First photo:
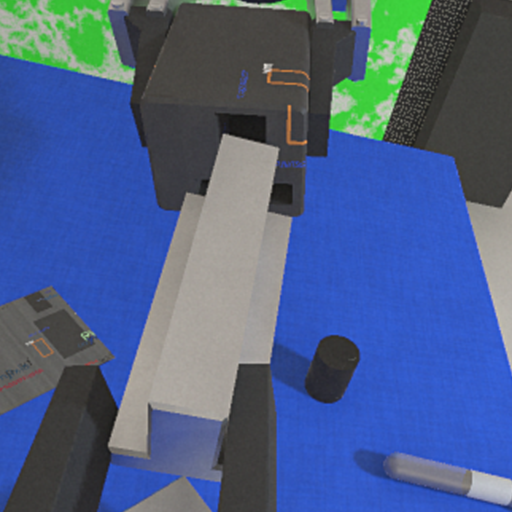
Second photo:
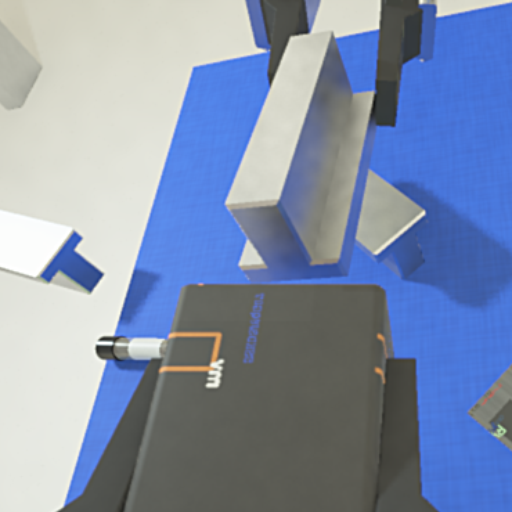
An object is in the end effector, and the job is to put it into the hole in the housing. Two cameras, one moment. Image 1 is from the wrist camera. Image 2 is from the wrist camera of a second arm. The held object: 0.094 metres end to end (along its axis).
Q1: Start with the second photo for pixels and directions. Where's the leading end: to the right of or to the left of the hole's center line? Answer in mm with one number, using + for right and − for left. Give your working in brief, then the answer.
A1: Leading end at (276,246), hole at (280,319)
Gap along the axis ≈ 22.6 mm
Pushed straight in, it lands at (266,309)
Its miss has a component of 16.1 px left
Scale that way ≈ 3.49 px/mm
Offset = 16.1 / 3.49 = 4.6 mm
So: -4.6
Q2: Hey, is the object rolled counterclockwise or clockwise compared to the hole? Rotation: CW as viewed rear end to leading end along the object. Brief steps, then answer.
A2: Across its leading end, its midline runs from (228,250) to (326,242)
Matched to the hole, that would run from (224,243) to (329,249)
So it's rolled about 11° clockwise
So: clockwise
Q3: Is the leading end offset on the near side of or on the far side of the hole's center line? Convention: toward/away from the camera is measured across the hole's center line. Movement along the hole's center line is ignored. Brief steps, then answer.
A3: The second photo: leading end at (276,246), hole at (280,319)
The first photo: leading end at (244,183), hole at (242,161)
Let g be the gap along the axis, d the offset away from the second photo's camera, and s the offset to the right in the second photo
s ≈ -4.6 mm
In the second photo it looks 22.4 mm out along the axis: 0.88 g - 0.47 d - 0.01 s = 22.4
In the first photo it looks 6.7 mm out along the axis: 0.55 g + 0.73 d + 0.4 s = 6.7
Solving: g = 22.6 mm, d = -5.3 mm
So: near side
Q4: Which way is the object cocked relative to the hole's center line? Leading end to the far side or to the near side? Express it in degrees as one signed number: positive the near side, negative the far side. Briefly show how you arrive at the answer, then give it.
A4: Leading end at (276,246)
50 mm back along its center line: (307,144)
If it were straight, that would be at (294,132)
The difference has a component of 7.6 px to the far side
At about 2.09 px/mm, that's 7.6 / 2.09 = 3.6 mm
Its rear end leans asin(3.6 / 50) = 4° that way, so its leading end points to the near side
So: 4
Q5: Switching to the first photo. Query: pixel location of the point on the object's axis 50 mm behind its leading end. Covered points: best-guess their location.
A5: (216,302)
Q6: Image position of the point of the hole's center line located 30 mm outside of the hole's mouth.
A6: (234,213)
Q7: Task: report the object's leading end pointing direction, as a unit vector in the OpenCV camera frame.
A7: [0.07, -0.80, 0.59]
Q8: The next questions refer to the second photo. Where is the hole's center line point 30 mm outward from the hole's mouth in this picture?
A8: (292,240)
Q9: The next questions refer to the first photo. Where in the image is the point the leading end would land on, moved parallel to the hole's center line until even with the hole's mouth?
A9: (249,145)
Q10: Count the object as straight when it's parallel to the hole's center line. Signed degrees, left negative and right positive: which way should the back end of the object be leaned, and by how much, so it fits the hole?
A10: +3°
